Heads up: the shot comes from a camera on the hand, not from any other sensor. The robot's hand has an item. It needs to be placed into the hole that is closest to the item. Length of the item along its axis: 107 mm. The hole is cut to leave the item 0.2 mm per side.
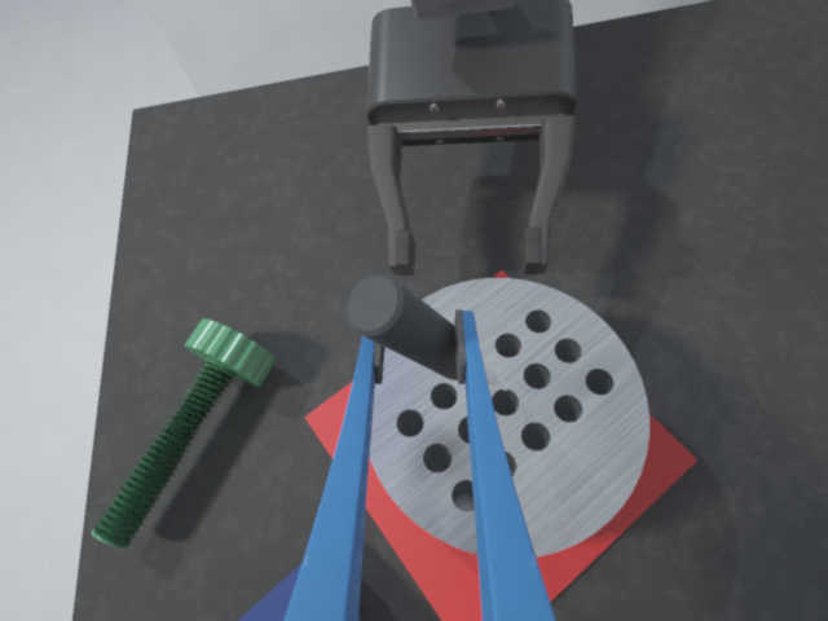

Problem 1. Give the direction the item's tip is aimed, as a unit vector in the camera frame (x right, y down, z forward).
[0.42, 0.30, 0.85]

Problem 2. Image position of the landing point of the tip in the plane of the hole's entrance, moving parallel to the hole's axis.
(503, 394)

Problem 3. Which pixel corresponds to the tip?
(505, 387)

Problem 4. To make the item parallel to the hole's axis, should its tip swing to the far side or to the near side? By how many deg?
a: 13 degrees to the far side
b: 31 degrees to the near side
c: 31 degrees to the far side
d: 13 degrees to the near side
d

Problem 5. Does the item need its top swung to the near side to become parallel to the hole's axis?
No

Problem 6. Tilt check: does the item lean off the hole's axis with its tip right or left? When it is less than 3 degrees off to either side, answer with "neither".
Right

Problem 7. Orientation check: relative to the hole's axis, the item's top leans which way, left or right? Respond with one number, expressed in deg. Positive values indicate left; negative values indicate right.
17

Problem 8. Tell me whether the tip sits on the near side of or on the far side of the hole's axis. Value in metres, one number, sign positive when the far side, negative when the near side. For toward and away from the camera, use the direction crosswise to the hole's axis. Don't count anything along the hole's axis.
0.003

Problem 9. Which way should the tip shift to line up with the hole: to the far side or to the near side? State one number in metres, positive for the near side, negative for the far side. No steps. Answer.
0.003

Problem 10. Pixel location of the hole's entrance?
(505, 402)

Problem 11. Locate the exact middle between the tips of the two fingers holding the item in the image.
(420, 319)

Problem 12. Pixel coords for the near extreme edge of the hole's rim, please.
(501, 415)

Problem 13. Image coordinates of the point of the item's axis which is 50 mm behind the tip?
(462, 360)
